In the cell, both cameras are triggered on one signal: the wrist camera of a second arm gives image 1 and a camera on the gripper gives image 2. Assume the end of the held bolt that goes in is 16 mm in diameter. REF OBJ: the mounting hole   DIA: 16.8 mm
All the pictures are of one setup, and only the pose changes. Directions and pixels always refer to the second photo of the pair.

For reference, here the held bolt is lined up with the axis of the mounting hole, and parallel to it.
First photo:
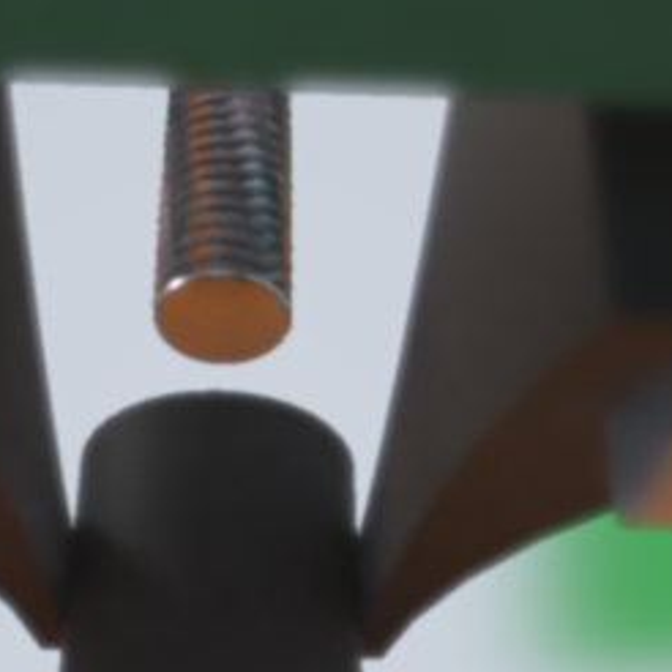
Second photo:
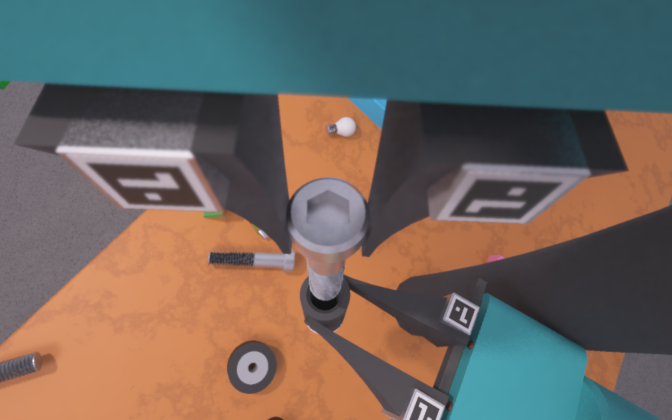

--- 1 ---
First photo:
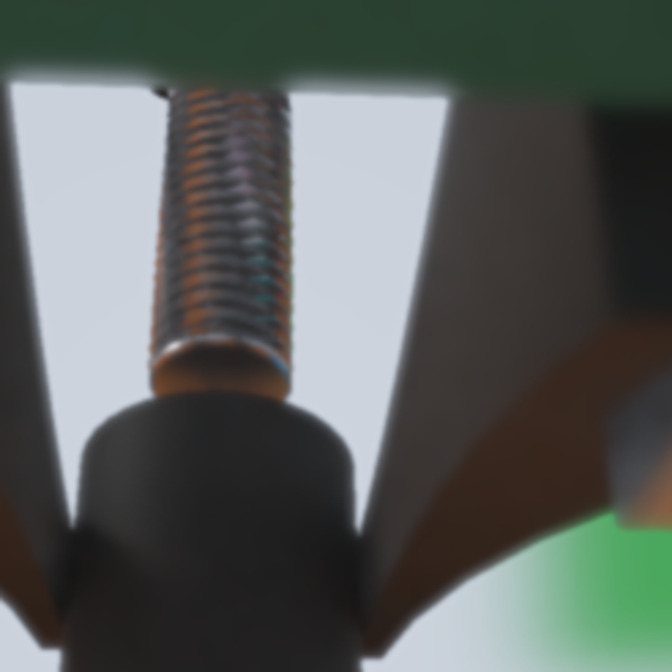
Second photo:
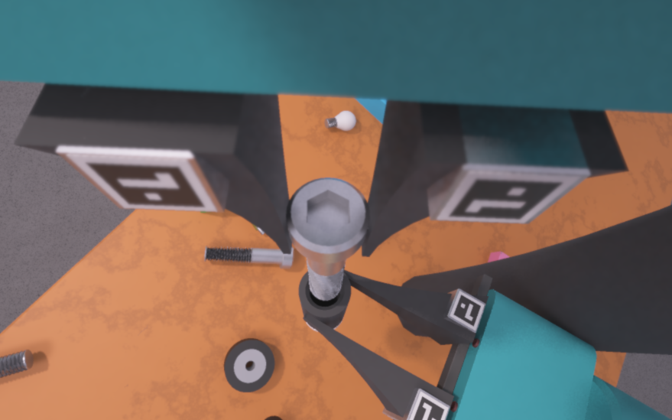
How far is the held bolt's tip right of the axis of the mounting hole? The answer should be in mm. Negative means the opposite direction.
0
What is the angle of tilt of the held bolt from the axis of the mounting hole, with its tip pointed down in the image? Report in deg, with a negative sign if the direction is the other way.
0
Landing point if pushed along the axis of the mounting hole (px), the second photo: (325, 290)

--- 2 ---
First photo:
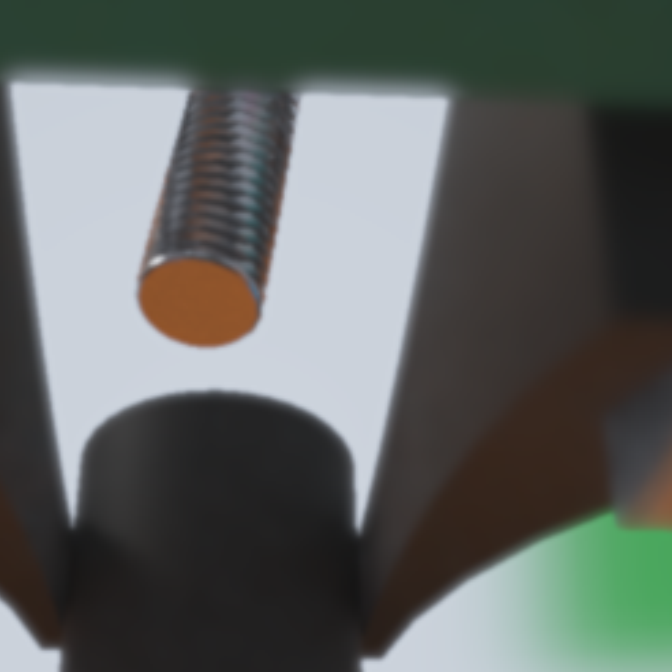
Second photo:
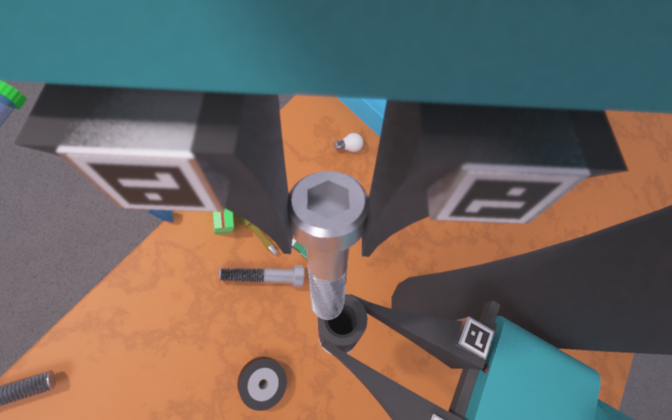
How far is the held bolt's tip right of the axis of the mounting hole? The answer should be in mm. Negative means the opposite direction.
-9
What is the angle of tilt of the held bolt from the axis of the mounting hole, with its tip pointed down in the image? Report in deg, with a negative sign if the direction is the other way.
9
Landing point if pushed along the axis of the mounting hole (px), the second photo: (326, 316)

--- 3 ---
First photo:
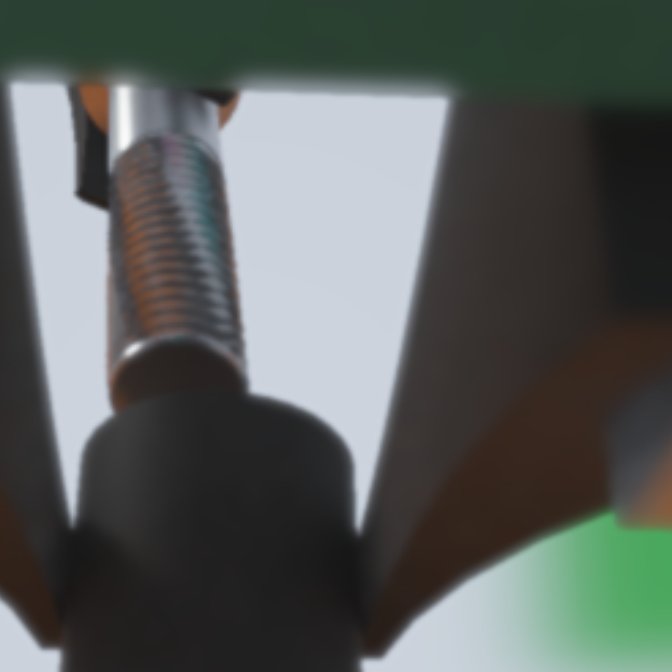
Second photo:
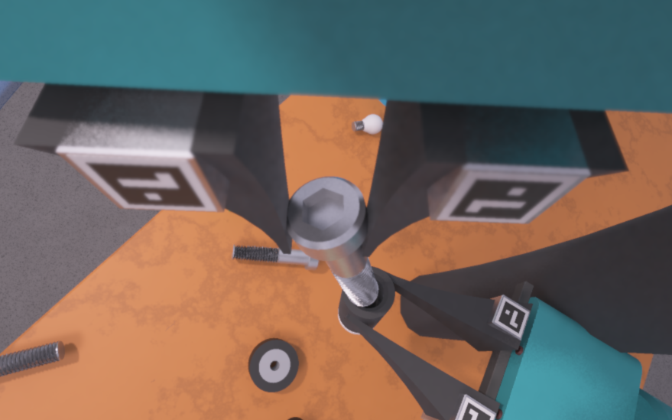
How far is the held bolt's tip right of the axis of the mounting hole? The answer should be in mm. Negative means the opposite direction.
-4
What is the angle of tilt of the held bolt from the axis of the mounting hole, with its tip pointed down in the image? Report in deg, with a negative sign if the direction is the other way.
3
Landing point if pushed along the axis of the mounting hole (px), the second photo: (360, 296)

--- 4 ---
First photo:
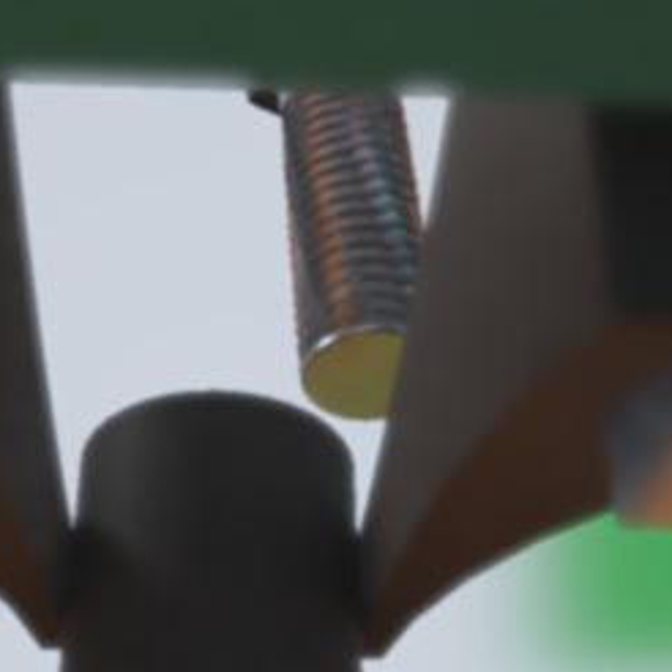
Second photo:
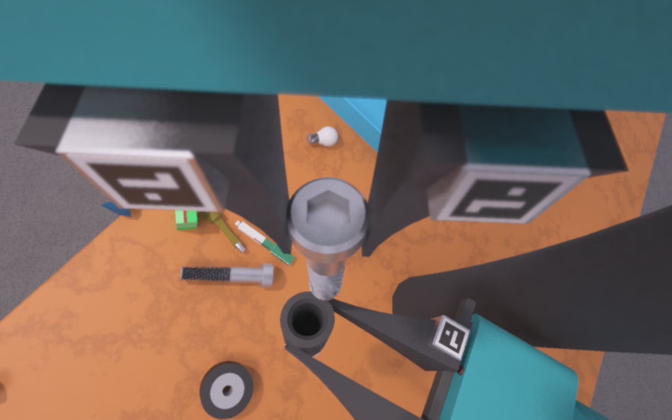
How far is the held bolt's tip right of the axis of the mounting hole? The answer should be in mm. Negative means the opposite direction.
8
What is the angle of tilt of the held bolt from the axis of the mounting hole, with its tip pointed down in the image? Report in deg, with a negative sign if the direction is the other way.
-1
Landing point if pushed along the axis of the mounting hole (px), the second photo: (323, 291)
